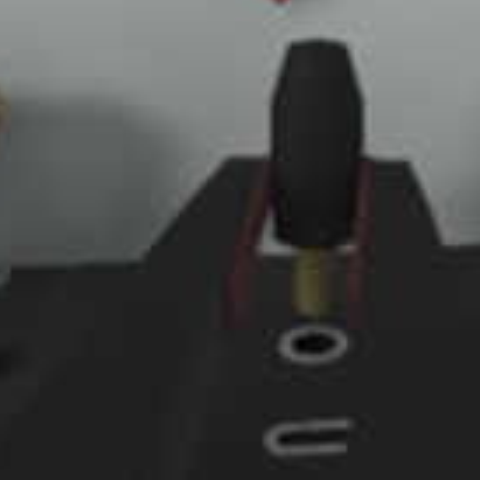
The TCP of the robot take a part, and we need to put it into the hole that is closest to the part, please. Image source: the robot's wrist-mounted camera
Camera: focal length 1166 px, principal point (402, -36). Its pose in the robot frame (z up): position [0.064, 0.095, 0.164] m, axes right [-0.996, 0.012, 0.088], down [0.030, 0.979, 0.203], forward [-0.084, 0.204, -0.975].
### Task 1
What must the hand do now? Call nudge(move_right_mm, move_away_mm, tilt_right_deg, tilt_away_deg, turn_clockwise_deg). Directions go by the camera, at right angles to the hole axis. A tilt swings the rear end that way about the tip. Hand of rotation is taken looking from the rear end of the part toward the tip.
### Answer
nudge(-0.5, -5.5, -2, -1, 0)
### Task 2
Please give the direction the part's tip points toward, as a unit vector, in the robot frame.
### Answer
[0.03, 1.00, 0.01]
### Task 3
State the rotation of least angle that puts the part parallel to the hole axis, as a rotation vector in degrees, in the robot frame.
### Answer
[-1, 0, 2]
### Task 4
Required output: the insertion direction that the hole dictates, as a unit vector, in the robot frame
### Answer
[0.00, 1.00, 0.00]
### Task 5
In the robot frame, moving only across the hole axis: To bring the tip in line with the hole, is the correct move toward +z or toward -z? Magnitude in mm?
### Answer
5 mm +z
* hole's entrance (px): (313, 344)
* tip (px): (316, 310)
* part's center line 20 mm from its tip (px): (317, 165)
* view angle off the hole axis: 60°
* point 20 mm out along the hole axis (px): (309, 196)
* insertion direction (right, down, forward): [0.01, 0.98, 0.20]
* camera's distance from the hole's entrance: 15.6 cm
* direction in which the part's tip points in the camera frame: [-0.02, 0.98, 0.19]
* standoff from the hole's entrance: 2 mm
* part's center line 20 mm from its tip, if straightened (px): (312, 166)
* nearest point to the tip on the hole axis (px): (313, 331)
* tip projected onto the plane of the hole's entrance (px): (317, 322)
